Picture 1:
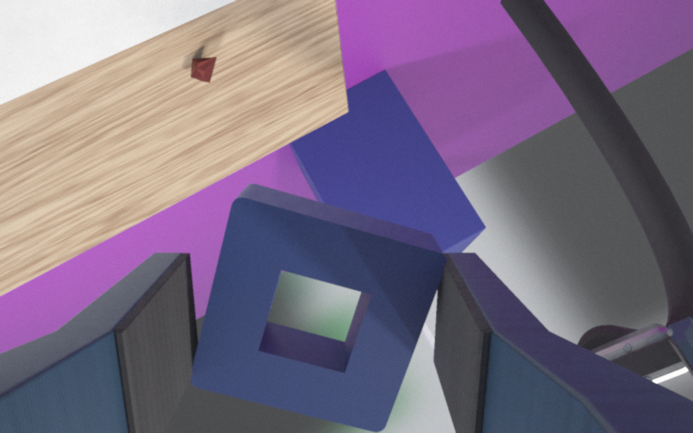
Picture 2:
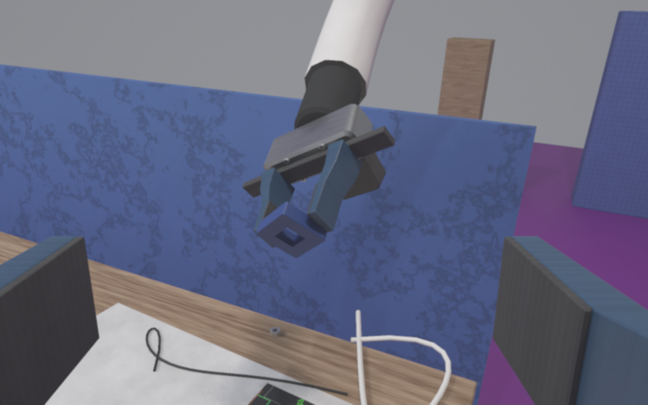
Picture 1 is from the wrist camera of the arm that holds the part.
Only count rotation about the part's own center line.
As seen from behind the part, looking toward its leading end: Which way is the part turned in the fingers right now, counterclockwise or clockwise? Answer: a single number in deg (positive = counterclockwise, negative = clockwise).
-16
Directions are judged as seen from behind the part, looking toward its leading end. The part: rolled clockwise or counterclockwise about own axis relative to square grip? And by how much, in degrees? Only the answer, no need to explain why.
16 deg clockwise
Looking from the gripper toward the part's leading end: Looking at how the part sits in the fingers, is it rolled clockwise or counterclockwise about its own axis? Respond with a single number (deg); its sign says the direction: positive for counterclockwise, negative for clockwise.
-16
